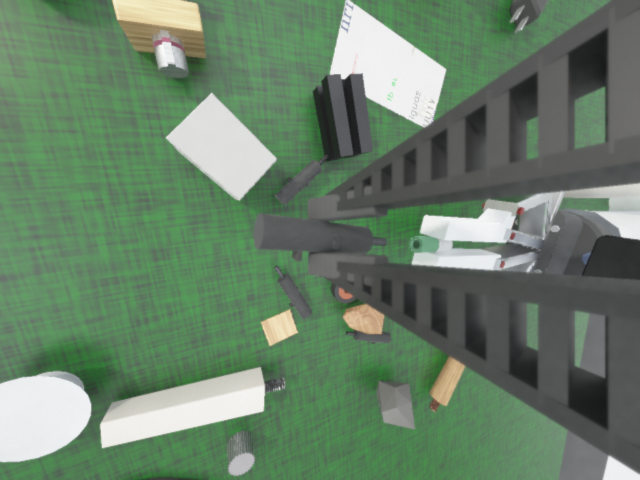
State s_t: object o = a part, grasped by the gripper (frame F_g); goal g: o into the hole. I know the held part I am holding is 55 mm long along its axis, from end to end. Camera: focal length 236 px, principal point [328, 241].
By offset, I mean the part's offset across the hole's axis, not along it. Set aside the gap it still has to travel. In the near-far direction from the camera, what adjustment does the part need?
Move it nearer the camera.
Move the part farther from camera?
No
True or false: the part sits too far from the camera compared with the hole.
True
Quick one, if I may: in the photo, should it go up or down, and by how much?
Down, 1.2 mm
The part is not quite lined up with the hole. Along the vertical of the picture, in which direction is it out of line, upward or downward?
Upward
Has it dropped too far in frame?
No
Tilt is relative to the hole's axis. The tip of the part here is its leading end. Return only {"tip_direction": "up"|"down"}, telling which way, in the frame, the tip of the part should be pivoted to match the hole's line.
{"tip_direction": "up"}
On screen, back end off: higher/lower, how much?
Higher, 3.7°
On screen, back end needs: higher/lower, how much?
Lower, 3.7°
